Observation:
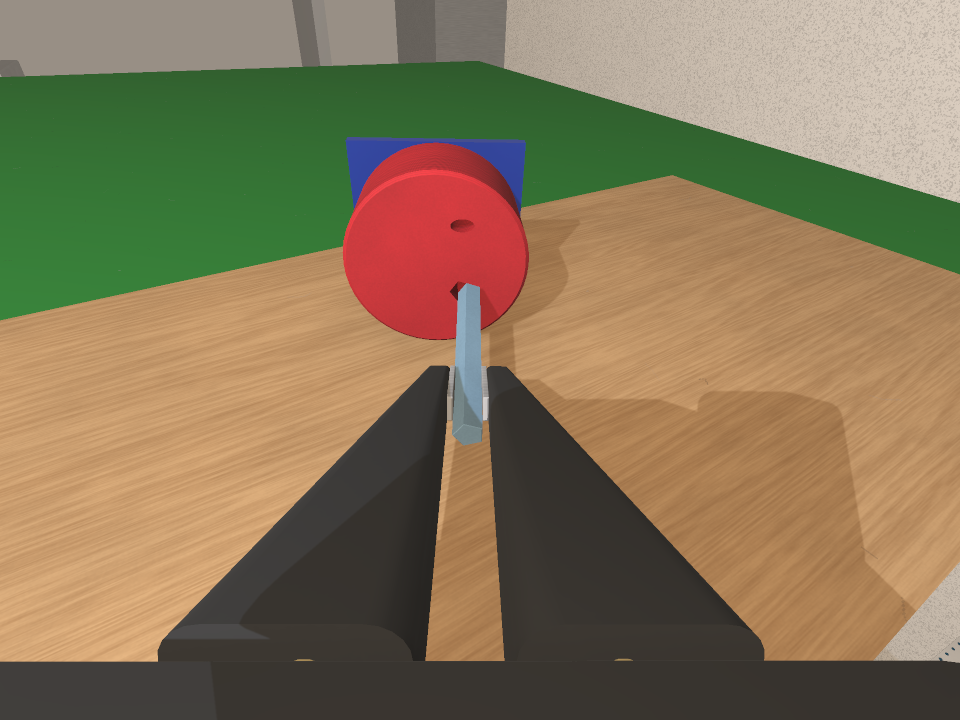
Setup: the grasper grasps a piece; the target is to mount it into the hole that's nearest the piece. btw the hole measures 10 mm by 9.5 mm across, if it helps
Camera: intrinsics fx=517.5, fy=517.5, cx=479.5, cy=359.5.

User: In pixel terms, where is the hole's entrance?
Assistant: (461,291)
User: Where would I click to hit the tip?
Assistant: (470,292)
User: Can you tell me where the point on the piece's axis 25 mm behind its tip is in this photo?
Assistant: (469,327)
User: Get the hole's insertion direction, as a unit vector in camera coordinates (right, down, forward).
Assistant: [-0.05, -0.60, 0.80]
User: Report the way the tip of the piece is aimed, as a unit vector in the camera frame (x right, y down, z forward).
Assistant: [-0.01, -0.64, 0.77]
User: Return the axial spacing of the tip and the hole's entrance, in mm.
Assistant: 2.7 mm
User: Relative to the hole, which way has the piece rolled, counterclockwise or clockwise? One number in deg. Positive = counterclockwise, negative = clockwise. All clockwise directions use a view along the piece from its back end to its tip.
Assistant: 0
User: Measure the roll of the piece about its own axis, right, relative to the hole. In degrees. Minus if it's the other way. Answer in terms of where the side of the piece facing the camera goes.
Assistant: 0
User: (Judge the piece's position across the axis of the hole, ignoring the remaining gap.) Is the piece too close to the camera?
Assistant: Yes.
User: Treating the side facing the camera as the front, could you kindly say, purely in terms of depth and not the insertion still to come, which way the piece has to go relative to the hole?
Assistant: Toward the back
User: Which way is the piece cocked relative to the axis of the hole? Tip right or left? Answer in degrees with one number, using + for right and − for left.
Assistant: 2
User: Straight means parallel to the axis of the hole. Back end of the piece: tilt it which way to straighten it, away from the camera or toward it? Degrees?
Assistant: Toward the camera, 3°
